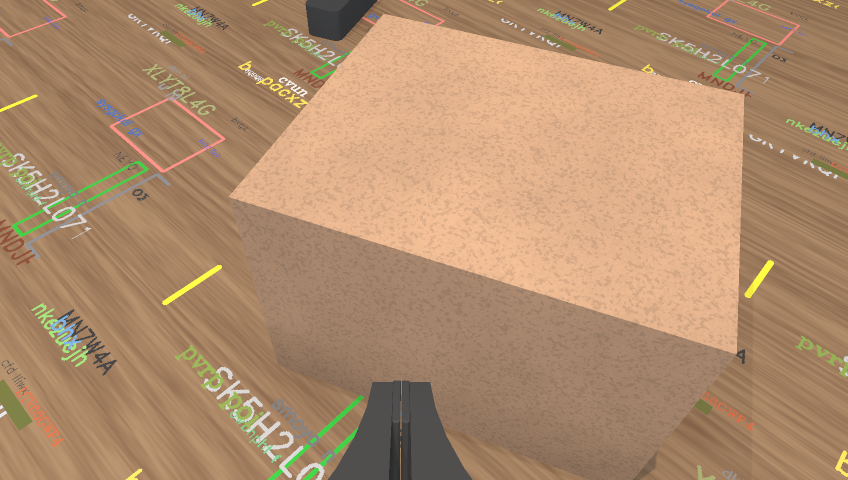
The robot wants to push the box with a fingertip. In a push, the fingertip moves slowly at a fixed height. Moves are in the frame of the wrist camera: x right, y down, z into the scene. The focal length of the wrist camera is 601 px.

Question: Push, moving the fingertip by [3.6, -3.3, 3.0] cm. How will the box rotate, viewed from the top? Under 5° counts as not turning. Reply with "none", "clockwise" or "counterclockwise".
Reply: counterclockwise

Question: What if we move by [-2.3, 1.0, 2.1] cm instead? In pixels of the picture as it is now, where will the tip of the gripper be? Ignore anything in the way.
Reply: [312, 424]

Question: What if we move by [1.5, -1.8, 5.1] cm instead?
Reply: [456, 304]

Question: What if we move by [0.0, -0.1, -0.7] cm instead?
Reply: [399, 414]

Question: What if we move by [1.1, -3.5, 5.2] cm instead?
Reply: [443, 245]

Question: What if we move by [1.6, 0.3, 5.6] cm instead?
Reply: [458, 368]

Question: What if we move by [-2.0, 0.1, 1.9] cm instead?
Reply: [324, 390]

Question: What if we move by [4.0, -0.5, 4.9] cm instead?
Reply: [542, 347]
